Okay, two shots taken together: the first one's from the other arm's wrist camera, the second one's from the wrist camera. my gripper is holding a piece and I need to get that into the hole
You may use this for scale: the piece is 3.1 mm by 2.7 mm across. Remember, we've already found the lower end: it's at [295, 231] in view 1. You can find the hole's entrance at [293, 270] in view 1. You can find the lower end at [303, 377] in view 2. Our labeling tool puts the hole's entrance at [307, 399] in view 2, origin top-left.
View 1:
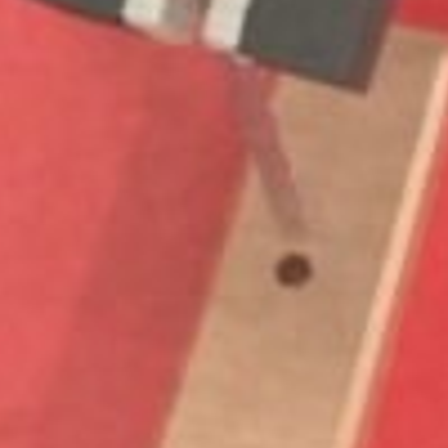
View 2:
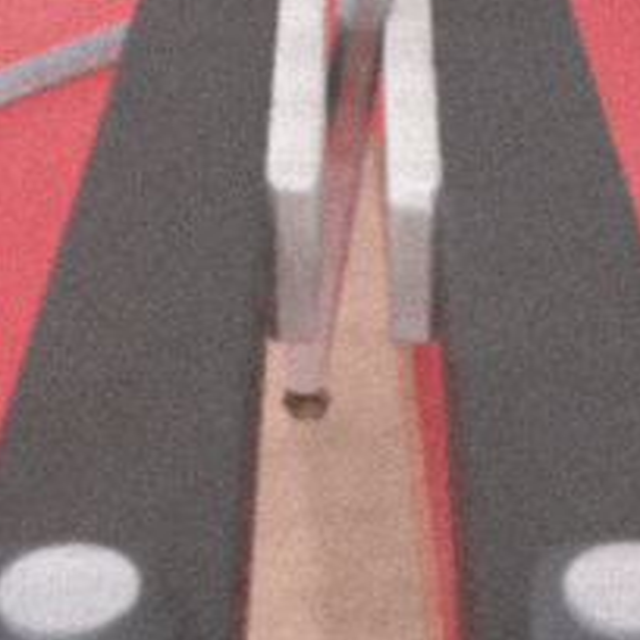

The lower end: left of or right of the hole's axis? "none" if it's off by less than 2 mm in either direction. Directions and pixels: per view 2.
none
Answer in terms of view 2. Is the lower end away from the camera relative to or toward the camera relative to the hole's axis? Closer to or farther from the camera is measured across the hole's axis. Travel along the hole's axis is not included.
toward
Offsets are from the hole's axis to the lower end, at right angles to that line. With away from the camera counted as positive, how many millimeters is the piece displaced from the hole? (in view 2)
-1 mm
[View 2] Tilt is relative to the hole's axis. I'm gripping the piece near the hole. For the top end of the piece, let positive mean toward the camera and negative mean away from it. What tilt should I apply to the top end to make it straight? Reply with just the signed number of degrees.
2
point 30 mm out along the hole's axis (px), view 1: [268, 74]
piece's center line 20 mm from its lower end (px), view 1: [252, 100]
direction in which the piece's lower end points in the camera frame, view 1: [0.11, 0.42, 0.90]
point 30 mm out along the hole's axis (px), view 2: [299, 169]
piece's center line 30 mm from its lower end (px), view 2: [346, 121]
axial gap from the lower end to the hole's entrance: 5 mm
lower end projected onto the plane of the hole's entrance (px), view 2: [305, 412]
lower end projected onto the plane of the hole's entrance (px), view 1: [299, 261]
